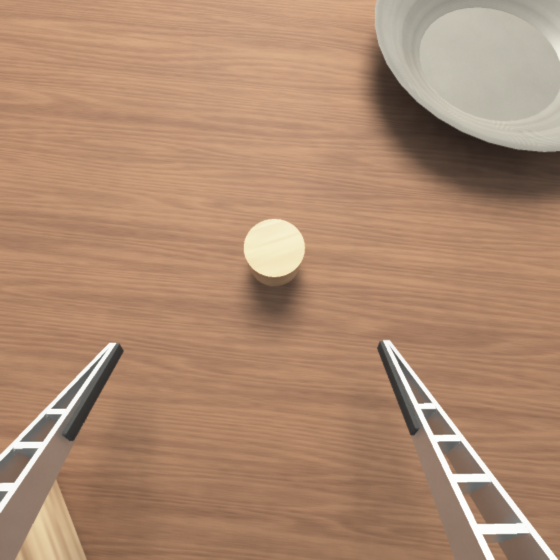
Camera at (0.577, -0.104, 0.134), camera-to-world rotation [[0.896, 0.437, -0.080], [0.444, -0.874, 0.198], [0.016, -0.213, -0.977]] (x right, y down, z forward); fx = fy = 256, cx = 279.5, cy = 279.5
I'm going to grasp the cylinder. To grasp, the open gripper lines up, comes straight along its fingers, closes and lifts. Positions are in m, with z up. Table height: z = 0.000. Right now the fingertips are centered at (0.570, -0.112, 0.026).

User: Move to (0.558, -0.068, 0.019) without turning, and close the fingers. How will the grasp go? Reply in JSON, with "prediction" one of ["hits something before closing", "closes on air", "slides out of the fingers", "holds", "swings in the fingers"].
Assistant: {"prediction": "holds"}

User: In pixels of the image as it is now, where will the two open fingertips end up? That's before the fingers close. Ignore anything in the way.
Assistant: (162, 247) and (384, 246)

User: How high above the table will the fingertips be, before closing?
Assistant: 0.019 m

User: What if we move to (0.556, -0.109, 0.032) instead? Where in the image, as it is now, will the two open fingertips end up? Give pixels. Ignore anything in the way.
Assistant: (86, 323) and (354, 321)

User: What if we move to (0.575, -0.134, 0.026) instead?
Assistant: (100, 406) and (368, 402)
